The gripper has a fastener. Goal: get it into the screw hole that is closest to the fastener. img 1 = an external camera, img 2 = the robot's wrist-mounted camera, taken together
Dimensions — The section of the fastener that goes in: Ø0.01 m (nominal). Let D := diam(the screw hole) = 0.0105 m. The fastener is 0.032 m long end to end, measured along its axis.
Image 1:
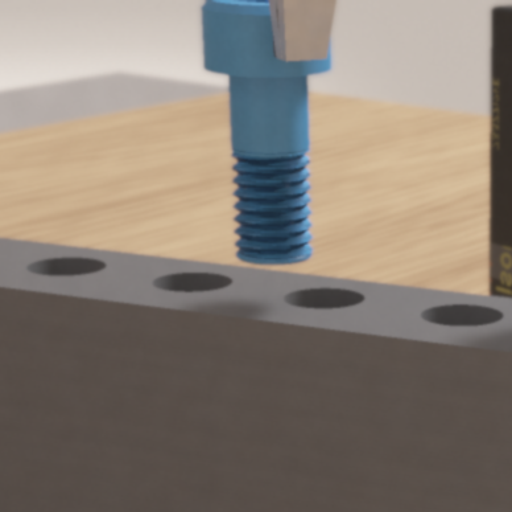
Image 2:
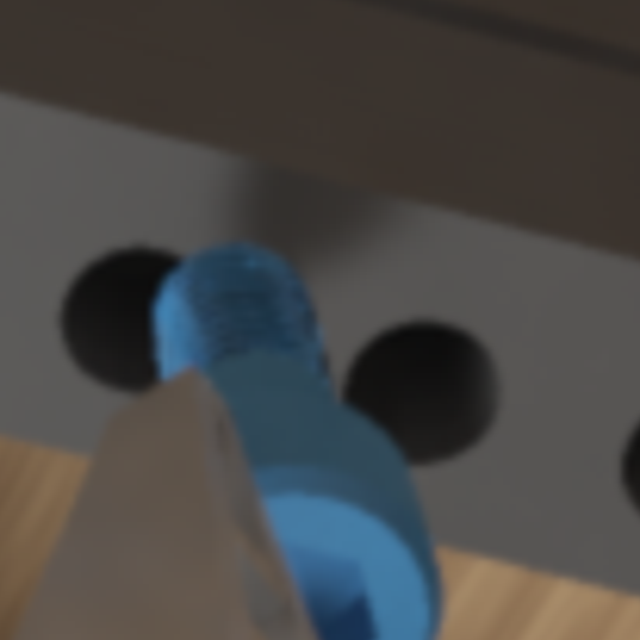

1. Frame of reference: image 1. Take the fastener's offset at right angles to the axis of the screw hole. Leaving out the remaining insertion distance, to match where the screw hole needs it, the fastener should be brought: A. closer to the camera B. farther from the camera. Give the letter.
B
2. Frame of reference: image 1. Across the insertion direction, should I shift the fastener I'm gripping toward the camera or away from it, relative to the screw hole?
I should shift it away from the camera.
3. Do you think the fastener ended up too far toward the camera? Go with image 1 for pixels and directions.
Yes
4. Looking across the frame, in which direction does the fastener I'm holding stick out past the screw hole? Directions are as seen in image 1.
To the left.
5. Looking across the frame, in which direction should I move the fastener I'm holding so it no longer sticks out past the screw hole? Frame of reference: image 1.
To the right.
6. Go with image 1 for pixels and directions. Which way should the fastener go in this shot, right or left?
It should go right.
